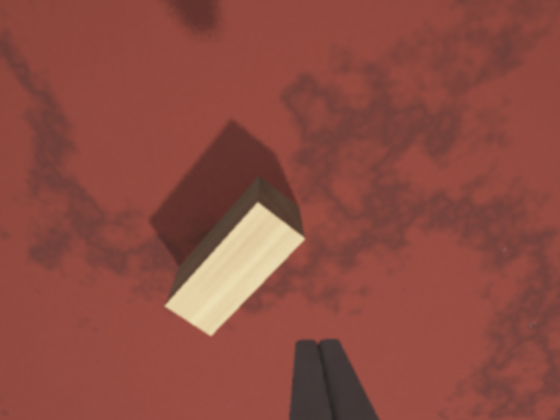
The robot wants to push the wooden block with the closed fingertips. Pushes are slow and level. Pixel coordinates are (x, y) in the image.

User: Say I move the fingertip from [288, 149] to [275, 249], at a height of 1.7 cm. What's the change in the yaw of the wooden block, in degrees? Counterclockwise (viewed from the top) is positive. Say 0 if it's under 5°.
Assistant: -28
